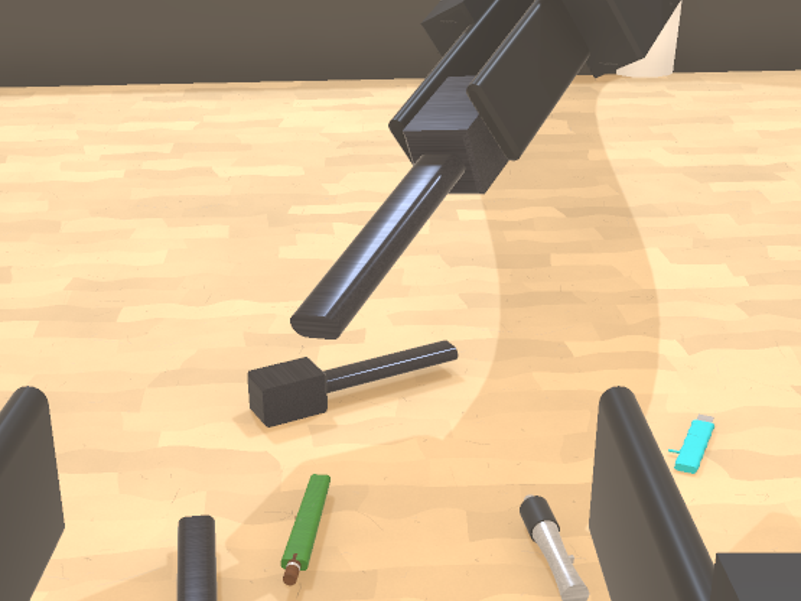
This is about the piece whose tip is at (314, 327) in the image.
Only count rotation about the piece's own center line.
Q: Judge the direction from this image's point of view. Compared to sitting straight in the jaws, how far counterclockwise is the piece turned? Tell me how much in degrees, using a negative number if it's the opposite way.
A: -19.3
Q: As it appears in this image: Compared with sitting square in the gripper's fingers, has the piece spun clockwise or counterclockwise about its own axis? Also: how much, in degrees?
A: clockwise, 19.3°
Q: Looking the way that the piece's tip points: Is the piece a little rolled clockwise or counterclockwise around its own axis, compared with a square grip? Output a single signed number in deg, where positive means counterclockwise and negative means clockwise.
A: +19.3
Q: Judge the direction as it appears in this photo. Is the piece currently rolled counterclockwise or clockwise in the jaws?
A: clockwise
